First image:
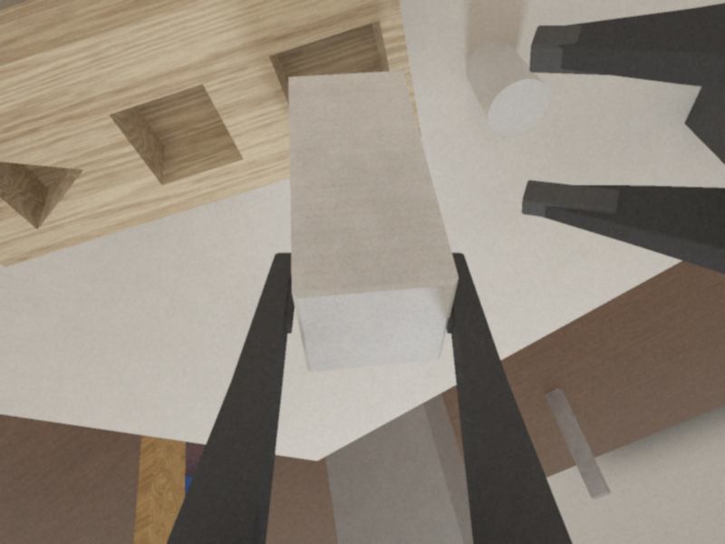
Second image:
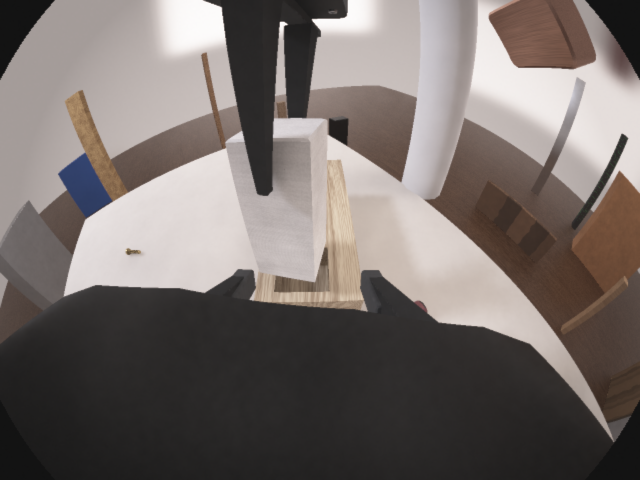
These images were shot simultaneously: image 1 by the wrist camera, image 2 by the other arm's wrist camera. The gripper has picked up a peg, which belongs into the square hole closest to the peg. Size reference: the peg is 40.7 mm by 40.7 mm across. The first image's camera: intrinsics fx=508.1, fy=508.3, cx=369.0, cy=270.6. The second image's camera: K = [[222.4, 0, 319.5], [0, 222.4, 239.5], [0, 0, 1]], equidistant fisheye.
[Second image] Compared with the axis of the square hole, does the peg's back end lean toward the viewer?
no
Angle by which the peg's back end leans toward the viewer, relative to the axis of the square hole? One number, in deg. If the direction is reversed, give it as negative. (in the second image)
-5
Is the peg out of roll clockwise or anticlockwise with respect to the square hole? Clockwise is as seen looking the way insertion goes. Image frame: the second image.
clockwise
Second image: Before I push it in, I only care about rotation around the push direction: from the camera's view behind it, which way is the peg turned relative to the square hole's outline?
Clockwise
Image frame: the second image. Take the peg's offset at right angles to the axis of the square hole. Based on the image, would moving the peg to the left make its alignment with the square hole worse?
Yes
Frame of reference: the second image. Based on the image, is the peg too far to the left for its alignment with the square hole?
Yes
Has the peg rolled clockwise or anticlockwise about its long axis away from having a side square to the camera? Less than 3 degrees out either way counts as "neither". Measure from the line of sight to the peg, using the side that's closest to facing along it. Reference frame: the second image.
clockwise
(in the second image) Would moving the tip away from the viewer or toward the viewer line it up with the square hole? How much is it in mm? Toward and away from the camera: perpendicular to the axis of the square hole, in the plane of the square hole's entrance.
toward, 1.3 mm
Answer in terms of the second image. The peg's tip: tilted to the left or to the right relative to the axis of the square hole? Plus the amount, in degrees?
left, 2 degrees
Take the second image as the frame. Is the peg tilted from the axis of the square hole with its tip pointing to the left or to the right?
left
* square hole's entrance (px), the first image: [338, 88]
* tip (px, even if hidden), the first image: [347, 120]
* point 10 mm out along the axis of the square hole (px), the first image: [343, 102]
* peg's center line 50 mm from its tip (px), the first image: [359, 211]
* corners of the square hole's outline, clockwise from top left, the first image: [269, 56], [379, 20], [398, 115], [304, 144]
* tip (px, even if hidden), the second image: [294, 257]
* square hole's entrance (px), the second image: [302, 268]
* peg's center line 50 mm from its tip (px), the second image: [287, 201]
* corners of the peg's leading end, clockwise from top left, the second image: [278, 236], [324, 243], [313, 281], [262, 272]
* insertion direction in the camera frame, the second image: [0.02, 0.65, 0.76]
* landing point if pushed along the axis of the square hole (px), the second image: [296, 268]
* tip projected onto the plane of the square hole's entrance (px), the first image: [340, 98]
